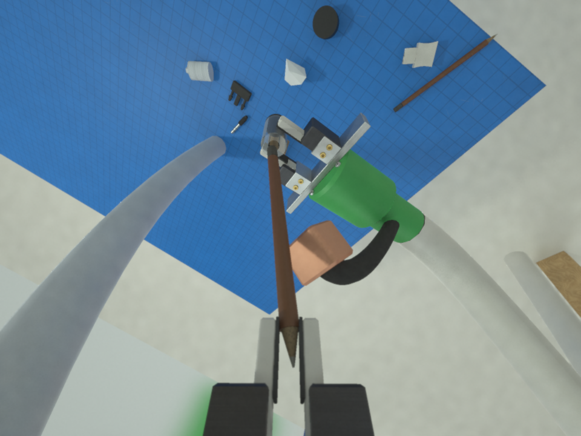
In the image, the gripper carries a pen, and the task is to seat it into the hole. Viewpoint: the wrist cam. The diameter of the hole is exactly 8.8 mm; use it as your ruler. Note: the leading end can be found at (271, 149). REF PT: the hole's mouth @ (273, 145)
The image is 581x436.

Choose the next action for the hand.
Tilt the pen's rear end 7° to the left, pivoting on its leading end. Shift the pen 1.1 mm to the right and 2.0 mm toward the viewer. Then push it straight in.

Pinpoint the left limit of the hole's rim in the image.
(268, 144)

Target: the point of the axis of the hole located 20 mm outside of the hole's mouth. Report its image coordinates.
(272, 158)

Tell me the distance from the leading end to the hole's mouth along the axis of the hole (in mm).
2.1 mm

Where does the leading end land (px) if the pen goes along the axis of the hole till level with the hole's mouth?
(272, 147)
